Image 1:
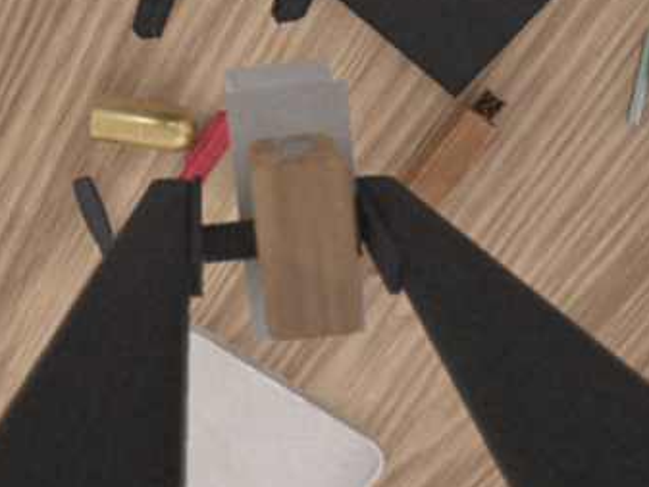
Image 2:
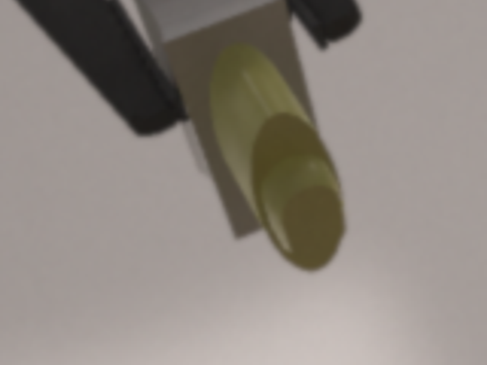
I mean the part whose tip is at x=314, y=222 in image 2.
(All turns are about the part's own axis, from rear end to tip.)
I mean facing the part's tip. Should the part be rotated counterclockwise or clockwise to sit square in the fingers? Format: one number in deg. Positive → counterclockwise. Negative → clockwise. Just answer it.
+6
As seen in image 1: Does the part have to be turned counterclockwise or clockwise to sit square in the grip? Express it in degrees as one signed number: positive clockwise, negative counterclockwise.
+6
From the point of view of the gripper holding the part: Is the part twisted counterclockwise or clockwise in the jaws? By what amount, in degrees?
6 degrees counterclockwise
